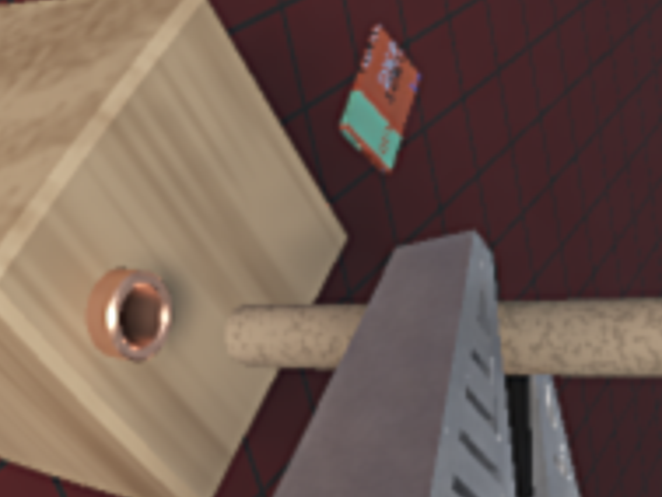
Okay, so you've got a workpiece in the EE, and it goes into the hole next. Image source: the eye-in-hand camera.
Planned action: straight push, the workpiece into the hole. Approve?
Not yet. Swing the workpiece's back end 4.5° toward the bottom of the picture and 6.8° further from the camera, pivoting on its tip. Shift the workpiece 0.8 mm nearer to the camera. Then push it straight in.
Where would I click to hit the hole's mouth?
(143, 316)
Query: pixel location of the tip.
(247, 334)
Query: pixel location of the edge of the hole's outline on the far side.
(164, 320)
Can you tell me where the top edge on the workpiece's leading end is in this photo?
(249, 304)
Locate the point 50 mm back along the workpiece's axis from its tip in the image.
(613, 337)
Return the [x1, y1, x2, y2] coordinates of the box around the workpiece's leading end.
[225, 304, 268, 364]
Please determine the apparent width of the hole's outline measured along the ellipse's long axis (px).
63 px
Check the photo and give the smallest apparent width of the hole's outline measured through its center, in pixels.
43 px
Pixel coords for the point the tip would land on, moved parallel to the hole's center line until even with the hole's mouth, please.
(147, 320)
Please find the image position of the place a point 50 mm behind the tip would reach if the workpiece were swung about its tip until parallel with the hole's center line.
(633, 379)
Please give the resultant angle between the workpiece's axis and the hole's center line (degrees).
8.1°
